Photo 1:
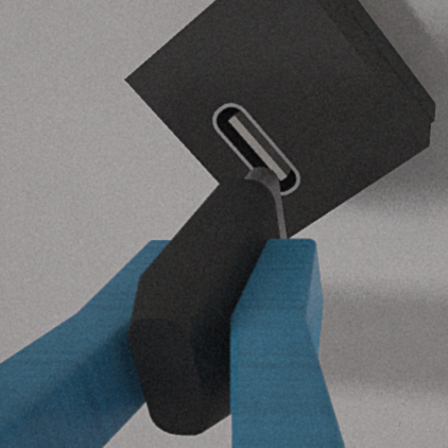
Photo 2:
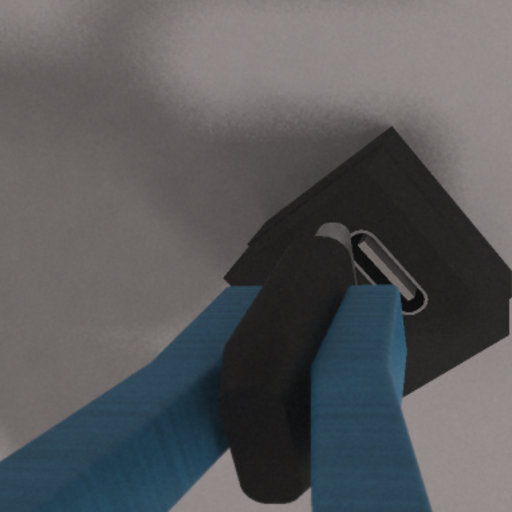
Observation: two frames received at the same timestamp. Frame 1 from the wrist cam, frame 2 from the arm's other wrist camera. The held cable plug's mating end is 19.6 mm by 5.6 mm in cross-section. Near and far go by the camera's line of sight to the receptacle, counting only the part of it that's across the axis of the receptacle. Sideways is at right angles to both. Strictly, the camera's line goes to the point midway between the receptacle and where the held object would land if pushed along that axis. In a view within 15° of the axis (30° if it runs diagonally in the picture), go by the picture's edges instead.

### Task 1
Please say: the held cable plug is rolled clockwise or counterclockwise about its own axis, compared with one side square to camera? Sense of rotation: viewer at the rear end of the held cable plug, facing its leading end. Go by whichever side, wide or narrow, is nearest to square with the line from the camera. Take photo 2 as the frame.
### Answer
counterclockwise
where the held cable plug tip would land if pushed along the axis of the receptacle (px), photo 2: [356, 239]
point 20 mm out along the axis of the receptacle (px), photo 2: [364, 332]
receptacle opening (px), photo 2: [385, 273]
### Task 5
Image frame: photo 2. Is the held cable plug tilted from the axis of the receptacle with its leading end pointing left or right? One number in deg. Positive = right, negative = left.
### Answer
-1.3
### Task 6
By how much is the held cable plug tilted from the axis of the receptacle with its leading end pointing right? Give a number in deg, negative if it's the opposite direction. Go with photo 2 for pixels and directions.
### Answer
-1.3
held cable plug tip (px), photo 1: [269, 216]
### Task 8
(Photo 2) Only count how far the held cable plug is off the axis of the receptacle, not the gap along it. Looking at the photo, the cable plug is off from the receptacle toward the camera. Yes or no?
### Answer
Yes
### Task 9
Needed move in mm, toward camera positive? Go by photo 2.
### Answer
-4.7 mm
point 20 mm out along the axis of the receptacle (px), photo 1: [222, 196]
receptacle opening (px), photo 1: [257, 150]
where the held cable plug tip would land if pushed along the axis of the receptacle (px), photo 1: [286, 185]
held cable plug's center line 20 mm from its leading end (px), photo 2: [310, 340]
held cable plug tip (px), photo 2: [340, 272]
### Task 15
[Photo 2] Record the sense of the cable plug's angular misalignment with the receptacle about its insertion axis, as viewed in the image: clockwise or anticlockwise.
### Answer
clockwise
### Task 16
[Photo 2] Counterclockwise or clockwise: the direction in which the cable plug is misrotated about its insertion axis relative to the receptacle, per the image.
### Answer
clockwise
